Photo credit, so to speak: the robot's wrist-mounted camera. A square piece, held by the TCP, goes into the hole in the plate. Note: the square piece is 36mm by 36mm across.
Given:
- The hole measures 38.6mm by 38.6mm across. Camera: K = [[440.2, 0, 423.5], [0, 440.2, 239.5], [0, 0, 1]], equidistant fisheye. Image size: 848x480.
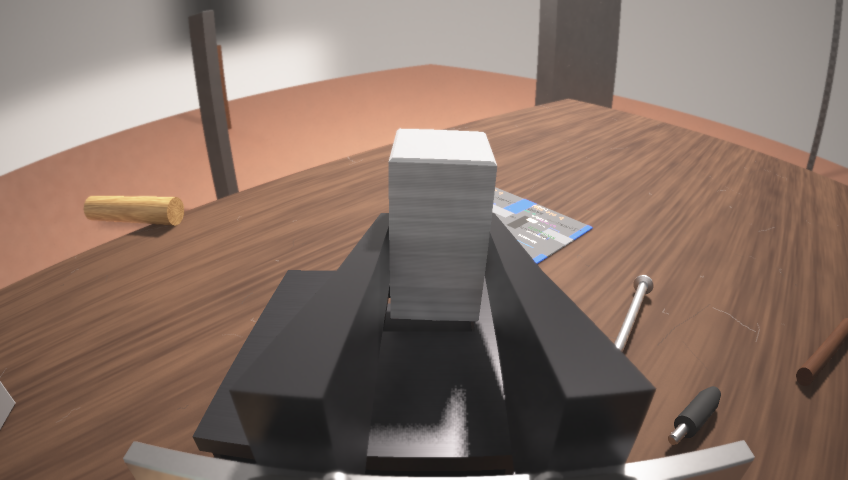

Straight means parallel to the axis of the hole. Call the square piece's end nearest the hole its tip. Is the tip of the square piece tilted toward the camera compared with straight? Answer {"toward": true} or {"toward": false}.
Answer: {"toward": false}

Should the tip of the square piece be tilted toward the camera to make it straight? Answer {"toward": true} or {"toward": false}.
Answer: {"toward": true}

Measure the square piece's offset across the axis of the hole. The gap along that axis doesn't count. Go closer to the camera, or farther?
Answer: Closer.

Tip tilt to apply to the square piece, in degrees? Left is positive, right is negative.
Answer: -2°

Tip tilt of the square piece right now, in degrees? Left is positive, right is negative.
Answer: +2°

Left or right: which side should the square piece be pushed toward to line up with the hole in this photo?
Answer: left

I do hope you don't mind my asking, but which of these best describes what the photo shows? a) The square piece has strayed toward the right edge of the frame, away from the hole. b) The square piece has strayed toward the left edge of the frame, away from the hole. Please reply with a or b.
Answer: a

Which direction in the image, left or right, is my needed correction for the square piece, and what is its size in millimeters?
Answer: Left, 3.1 mm
